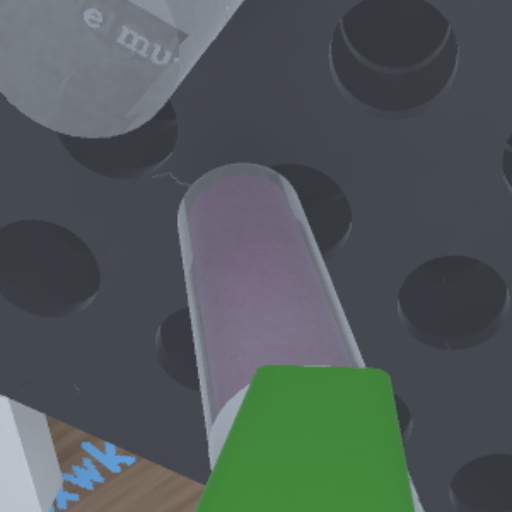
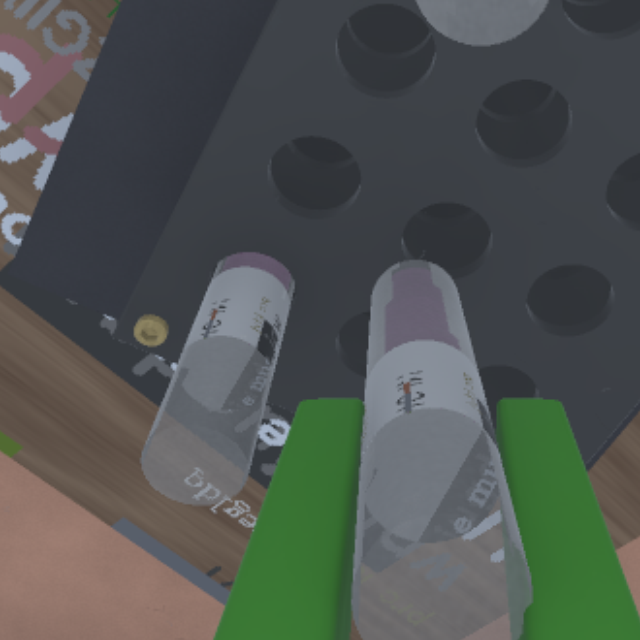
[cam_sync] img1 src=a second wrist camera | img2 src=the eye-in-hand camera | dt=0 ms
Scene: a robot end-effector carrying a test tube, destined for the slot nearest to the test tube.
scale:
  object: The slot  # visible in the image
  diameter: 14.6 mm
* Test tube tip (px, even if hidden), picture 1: x=239, y=213
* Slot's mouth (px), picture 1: x=292, y=217
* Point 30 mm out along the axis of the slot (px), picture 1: x=253, y=365
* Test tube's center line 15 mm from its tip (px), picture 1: x=259, y=289
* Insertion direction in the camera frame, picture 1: [0.02, -0.46, 0.89]
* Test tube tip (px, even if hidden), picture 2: x=415, y=300
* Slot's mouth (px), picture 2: x=446, y=242
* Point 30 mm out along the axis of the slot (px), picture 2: x=450, y=363
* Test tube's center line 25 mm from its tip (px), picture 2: x=420, y=362
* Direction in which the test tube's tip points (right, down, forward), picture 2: [-0.05, -0.14, 0.99]
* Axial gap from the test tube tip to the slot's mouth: 9.3 mm
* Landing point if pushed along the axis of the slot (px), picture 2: x=415, y=267
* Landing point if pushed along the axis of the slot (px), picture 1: x=252, y=179
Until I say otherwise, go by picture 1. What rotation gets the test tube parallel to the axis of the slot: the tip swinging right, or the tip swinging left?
Right
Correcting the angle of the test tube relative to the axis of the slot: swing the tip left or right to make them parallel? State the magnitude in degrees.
17° right
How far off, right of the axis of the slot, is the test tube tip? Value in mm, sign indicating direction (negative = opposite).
-6.1
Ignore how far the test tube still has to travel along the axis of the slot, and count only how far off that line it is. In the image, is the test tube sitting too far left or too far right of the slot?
Left
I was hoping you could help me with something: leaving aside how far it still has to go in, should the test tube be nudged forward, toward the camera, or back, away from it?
back
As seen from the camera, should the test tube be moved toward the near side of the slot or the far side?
far
